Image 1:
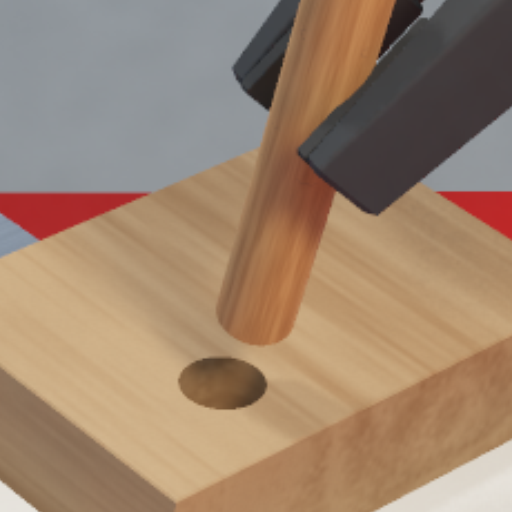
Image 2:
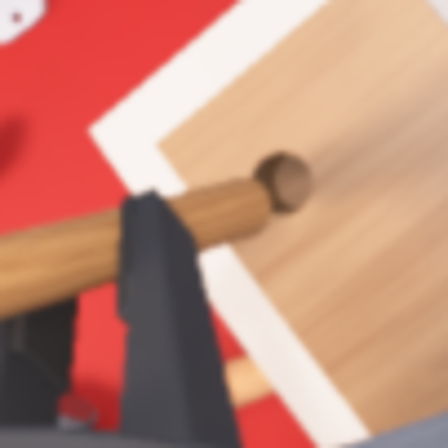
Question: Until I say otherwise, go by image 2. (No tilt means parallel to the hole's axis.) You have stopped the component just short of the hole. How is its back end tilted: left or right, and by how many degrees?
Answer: Left, 17°
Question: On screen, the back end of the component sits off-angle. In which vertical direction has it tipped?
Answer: Down
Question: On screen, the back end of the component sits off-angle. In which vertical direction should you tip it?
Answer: Up
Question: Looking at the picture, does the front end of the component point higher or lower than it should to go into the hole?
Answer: higher
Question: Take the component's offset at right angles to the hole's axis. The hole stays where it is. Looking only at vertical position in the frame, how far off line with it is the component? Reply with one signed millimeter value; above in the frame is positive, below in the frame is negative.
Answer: -4 mm
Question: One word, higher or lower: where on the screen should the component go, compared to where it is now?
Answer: higher
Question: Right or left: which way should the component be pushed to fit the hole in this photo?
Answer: It should be pushed to the right.
